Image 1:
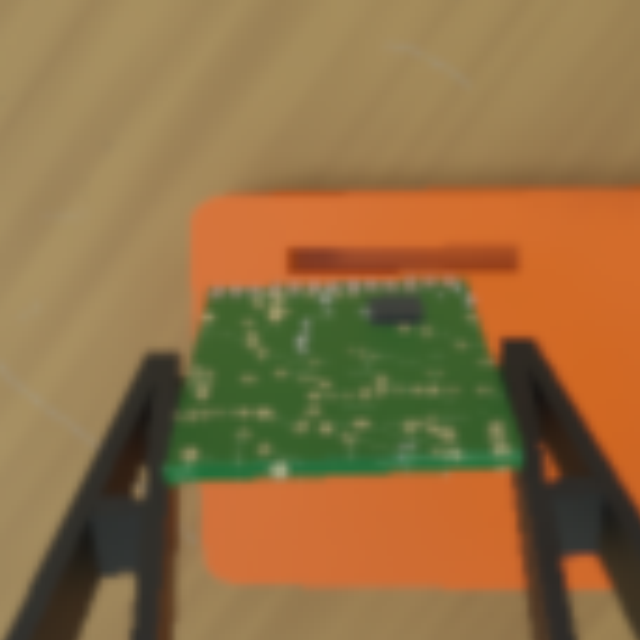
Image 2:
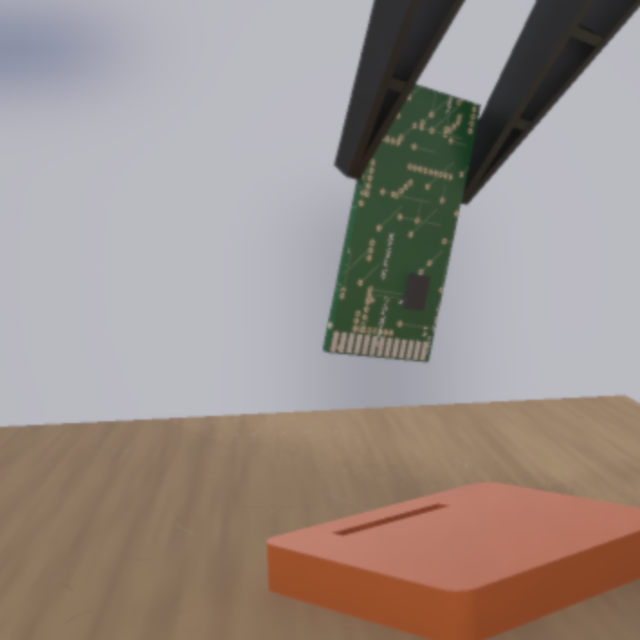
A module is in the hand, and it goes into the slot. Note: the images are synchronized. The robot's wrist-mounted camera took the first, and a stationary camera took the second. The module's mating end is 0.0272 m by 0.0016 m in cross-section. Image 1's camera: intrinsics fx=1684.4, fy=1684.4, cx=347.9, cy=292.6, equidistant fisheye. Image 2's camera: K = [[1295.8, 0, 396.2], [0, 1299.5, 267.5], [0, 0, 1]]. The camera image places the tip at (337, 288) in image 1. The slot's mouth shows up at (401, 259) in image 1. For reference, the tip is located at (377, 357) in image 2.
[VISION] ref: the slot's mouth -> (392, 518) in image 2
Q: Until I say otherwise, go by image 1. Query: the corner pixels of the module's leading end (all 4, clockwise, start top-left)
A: (207, 287), (466, 276), (466, 290), (208, 301)

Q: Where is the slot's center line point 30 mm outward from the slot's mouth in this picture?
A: (362, 289)

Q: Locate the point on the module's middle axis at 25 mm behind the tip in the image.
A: (340, 361)

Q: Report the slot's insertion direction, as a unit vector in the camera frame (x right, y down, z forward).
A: [0.17, -0.12, 0.98]

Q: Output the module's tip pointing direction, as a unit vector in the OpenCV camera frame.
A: [-0.02, -0.27, 0.96]

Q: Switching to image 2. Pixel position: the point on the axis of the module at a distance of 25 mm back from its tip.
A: (403, 227)

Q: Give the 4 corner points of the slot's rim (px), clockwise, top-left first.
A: (330, 533), (438, 503), (450, 505), (343, 535)

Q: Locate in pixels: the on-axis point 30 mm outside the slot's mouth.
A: (387, 363)

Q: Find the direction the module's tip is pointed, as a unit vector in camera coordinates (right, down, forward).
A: [-0.20, 0.98, 0.03]

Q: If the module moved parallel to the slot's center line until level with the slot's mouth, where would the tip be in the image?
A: (382, 521)

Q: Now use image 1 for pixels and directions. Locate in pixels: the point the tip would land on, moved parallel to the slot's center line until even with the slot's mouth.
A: (381, 258)

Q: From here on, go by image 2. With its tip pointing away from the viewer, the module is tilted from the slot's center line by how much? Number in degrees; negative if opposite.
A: -0.9

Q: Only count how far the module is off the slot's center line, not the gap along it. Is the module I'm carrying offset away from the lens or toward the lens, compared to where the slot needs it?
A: It's offset toward the lens.

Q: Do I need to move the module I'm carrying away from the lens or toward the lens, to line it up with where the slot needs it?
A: I need to move it away from the lens.

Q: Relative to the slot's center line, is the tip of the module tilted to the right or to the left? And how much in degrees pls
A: 13.4° left

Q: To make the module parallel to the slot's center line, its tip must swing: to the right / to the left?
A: right
